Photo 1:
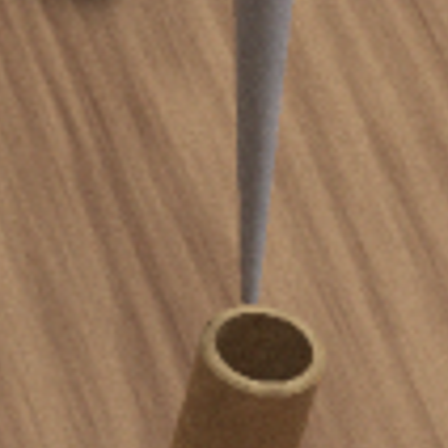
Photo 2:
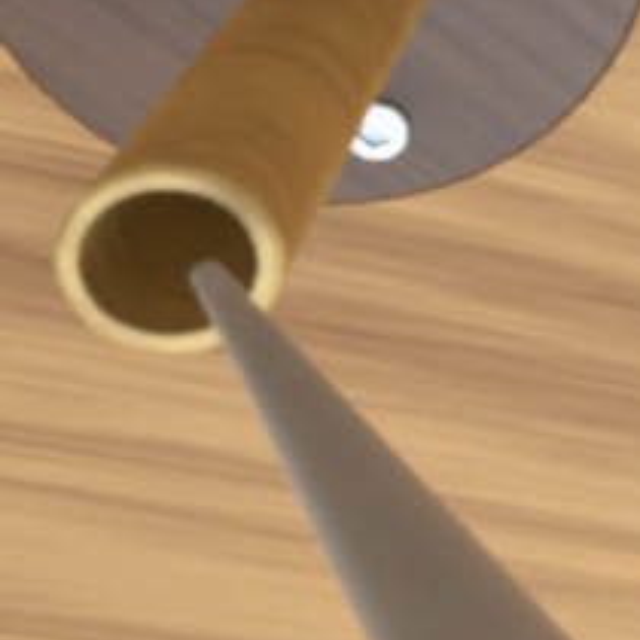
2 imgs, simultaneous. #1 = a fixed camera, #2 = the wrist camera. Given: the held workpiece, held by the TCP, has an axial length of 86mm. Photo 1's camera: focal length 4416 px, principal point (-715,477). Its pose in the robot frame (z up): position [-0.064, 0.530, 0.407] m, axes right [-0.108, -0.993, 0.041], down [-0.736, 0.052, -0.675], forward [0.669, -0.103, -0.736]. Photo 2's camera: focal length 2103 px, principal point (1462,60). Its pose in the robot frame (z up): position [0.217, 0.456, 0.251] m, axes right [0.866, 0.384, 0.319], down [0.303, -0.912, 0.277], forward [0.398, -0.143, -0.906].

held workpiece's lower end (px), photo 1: (249,301)
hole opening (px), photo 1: (263,347)
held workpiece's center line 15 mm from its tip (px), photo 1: (256,143)
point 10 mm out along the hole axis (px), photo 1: (286,269)
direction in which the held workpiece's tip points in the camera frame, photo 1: [0.04, 0.93, 0.37]
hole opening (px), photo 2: (169,263)
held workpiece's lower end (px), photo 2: (207,273)
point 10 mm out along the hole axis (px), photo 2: (123,332)
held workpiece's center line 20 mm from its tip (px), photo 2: (325,444)
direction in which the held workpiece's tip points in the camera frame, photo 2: [-0.68, -0.35, 0.65]
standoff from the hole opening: 3.7 mm
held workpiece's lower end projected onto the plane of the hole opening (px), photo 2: (221,249)
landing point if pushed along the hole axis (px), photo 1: (241,330)
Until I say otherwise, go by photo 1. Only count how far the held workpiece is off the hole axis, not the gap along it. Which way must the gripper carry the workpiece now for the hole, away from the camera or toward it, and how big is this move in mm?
Toward the camera, 1.4 mm.
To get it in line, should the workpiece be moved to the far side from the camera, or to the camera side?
To the camera side, 1.4 mm.
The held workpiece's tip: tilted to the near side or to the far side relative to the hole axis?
near side
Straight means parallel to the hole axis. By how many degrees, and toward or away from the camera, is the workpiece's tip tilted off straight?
22.9 degrees, toward the camera.
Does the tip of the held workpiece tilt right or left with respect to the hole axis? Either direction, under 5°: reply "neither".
right
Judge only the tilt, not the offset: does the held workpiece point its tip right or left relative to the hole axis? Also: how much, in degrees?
12.4° right
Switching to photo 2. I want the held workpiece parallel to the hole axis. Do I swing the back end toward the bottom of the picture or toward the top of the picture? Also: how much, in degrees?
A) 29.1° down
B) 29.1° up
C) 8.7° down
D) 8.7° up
D
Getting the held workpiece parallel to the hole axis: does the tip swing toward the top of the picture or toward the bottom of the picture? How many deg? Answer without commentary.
8.7° down
